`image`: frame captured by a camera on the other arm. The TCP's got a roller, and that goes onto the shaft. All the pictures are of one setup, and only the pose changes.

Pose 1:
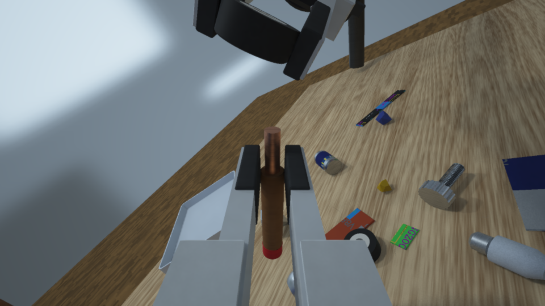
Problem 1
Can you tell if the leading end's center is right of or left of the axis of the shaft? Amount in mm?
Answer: 9 mm left
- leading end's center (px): [251, 46]
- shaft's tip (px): [272, 129]

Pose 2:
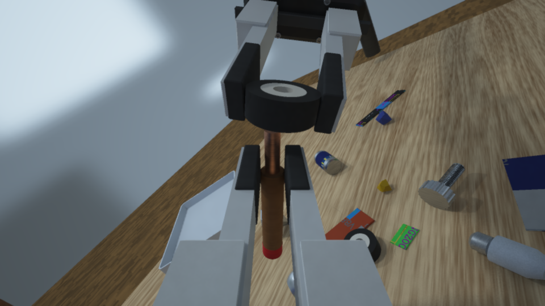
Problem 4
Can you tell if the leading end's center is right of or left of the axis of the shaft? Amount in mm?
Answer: 4 mm right
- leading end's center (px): [280, 117]
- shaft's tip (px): [272, 129]
